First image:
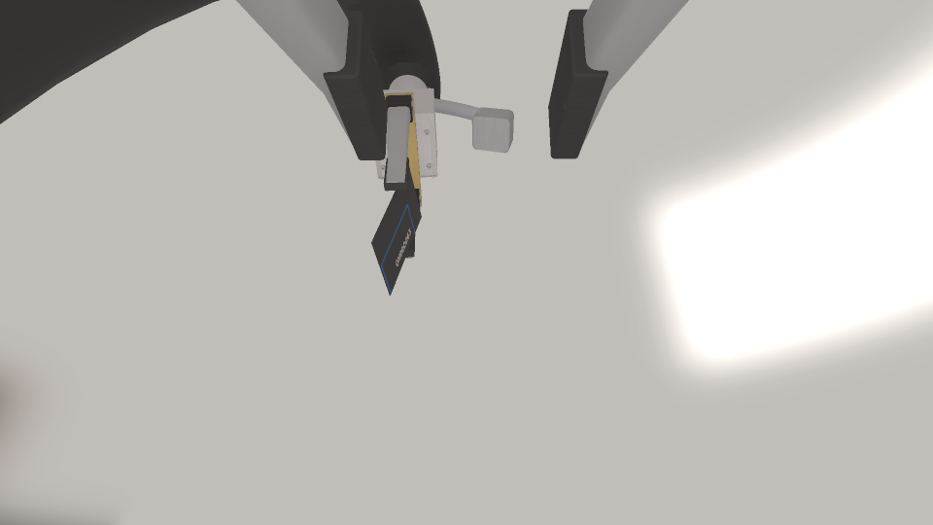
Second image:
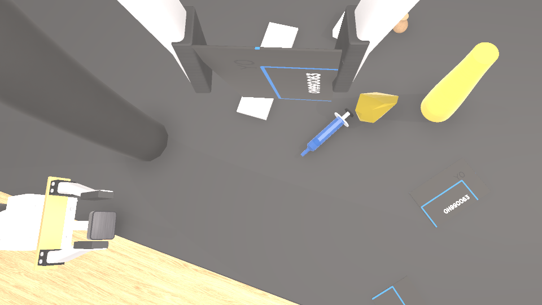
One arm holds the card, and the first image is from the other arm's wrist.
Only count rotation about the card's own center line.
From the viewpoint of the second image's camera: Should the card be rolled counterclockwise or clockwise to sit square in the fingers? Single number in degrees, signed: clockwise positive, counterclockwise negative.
-5
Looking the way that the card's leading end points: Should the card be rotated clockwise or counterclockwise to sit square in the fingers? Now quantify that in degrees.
5° counterclockwise
